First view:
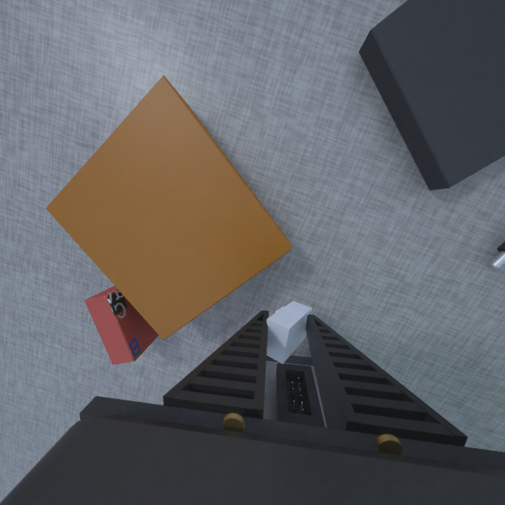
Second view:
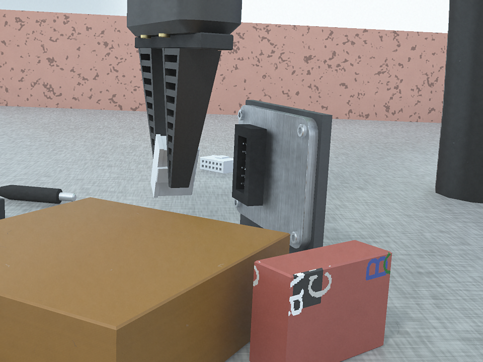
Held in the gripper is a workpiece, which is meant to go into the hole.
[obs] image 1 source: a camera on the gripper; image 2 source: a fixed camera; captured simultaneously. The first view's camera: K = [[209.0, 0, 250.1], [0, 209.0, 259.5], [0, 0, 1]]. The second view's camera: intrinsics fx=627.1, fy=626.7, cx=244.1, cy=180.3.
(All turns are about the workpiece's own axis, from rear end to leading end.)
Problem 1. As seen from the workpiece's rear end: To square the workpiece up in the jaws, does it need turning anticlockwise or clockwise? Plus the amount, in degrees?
Anticlockwise, 29°
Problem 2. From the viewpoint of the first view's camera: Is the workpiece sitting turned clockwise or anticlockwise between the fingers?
Clockwise
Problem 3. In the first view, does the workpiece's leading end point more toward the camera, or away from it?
Away
